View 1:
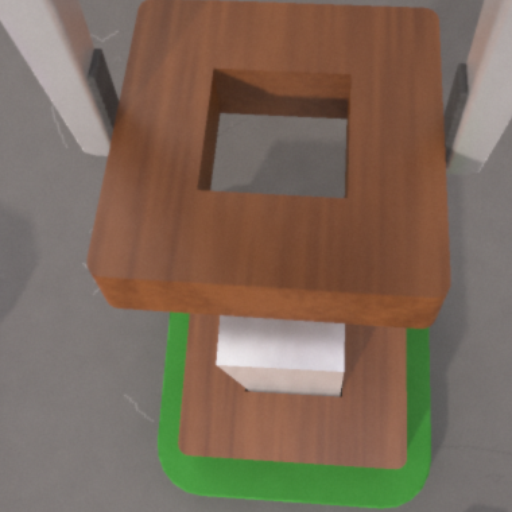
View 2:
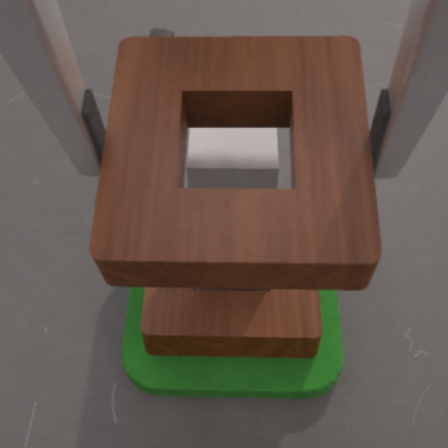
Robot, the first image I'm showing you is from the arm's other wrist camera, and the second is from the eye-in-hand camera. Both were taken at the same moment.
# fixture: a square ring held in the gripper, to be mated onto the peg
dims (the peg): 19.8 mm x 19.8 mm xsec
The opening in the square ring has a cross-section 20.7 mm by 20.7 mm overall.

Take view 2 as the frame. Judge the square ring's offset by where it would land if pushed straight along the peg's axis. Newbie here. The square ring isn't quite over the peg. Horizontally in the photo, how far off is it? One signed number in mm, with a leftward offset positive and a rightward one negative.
-1.0 mm
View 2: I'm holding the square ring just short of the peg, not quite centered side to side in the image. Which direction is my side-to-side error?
Rightward.
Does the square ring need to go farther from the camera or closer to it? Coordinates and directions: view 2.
Farther from the camera, by 18.8 mm.
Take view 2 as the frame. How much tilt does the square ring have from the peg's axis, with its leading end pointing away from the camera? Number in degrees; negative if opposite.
10
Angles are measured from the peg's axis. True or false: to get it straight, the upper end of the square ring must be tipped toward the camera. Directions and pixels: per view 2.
False
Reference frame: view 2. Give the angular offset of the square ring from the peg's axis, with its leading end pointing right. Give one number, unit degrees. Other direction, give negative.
2
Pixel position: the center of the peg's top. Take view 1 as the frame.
(282, 303)
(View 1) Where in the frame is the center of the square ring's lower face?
(278, 171)
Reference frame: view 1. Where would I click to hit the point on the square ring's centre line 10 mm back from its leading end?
(277, 139)
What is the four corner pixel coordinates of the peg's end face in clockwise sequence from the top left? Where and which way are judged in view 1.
(225, 240), (346, 245), (343, 371), (216, 364)
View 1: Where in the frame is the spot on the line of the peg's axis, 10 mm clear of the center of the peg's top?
(279, 292)
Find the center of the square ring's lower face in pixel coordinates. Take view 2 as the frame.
(237, 172)
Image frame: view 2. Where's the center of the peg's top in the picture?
(233, 134)
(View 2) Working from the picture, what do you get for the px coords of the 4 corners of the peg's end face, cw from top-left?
(191, 103), (275, 104), (278, 169), (186, 167)
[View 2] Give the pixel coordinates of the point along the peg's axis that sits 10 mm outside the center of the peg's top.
(233, 102)
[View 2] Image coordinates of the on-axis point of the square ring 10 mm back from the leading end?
(236, 145)
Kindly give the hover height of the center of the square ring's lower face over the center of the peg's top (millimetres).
9.6
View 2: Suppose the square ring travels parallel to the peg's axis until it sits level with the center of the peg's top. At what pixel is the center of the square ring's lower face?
(237, 201)
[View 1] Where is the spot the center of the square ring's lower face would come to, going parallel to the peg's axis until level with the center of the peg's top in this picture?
(282, 190)
